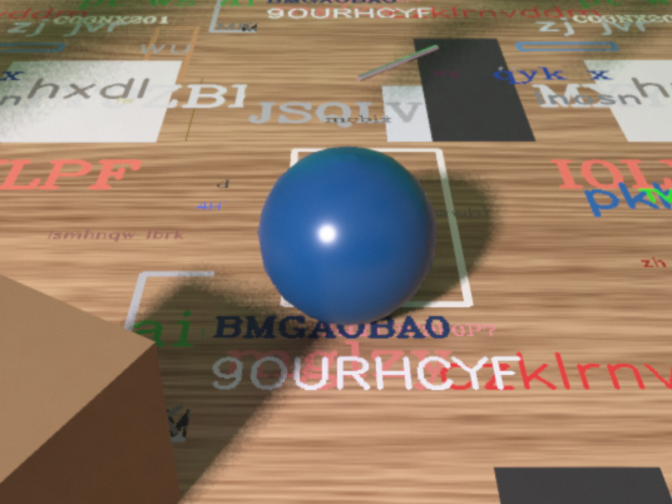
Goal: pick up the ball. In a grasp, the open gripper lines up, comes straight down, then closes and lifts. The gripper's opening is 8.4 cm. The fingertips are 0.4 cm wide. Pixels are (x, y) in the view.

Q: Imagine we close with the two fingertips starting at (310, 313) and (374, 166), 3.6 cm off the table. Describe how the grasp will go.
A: It's held firmly, and lifts cleanly.
